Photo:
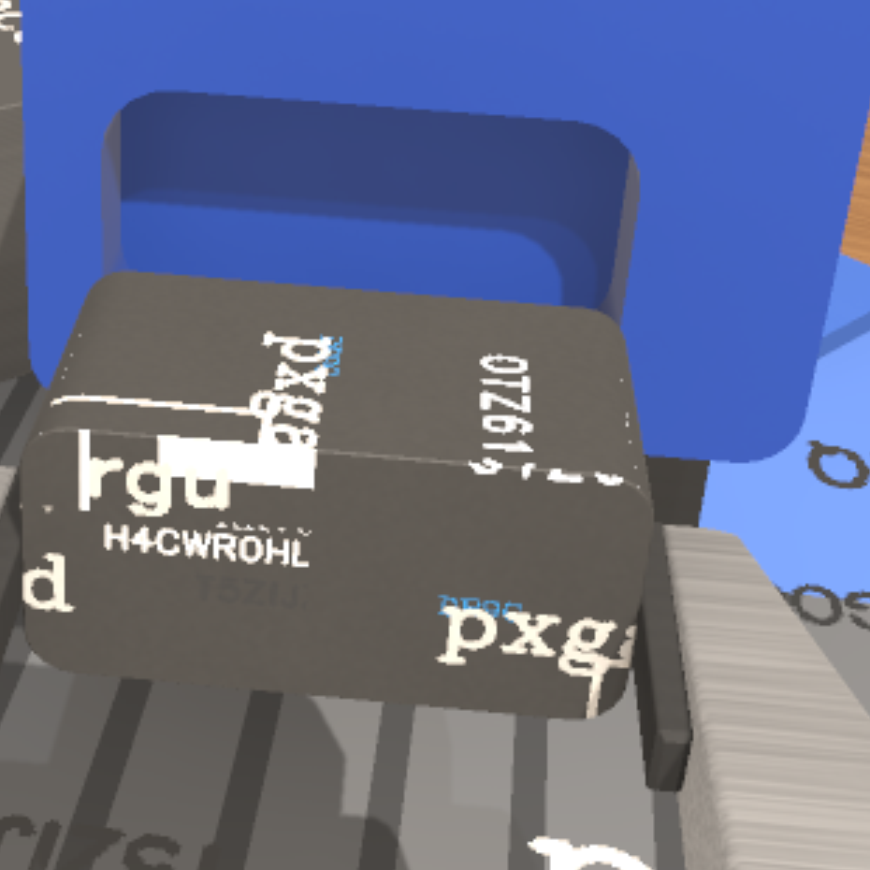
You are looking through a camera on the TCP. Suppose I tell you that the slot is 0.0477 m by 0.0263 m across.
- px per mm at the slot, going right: 11.1
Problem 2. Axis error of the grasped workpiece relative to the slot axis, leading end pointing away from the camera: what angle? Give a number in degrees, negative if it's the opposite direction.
0
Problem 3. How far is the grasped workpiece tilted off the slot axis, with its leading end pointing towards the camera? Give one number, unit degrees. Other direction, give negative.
0
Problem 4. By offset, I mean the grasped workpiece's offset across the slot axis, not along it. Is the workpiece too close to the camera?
No.
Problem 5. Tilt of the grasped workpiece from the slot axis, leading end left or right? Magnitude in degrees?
0°
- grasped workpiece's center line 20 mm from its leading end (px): x=330, y=554
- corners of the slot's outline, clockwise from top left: x=101, y=85, x=650, y=126, x=611, y=388, x=102, y=345
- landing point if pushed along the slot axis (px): x=363, y=267
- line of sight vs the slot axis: 26°
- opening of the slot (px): x=363, y=241
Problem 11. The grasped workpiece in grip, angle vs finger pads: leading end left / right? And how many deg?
0°
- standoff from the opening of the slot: 23 mm
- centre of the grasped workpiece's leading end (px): x=347, y=402
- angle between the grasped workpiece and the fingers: 3°
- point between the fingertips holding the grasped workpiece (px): x=335, y=518
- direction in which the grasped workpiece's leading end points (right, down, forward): [0.09, -0.45, 0.89]
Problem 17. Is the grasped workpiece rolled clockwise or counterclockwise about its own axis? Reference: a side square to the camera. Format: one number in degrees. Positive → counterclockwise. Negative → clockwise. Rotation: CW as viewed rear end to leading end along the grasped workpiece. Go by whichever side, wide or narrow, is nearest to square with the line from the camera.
2
